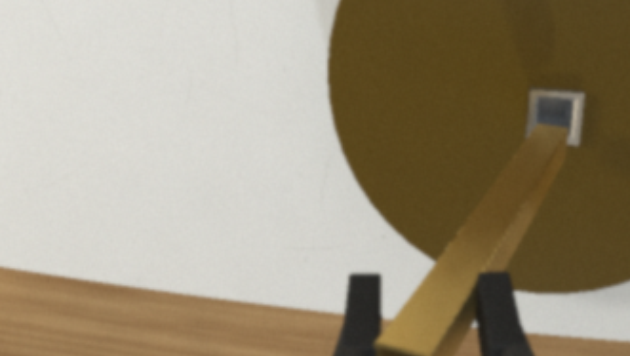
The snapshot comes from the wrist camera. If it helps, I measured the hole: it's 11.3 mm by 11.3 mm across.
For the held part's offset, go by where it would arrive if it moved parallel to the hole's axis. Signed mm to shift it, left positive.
-3 mm
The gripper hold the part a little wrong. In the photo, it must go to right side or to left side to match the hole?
Right side
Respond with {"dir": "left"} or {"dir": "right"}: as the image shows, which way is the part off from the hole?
{"dir": "left"}
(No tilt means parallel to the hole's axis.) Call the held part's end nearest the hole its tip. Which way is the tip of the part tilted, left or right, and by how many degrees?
Right, 13 degrees
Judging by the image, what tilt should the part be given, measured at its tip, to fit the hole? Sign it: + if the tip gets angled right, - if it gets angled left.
-13°
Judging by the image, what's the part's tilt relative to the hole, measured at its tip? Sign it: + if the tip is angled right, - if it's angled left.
13°
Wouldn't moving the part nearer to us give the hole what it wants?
Yes
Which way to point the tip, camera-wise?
Toward the camera.
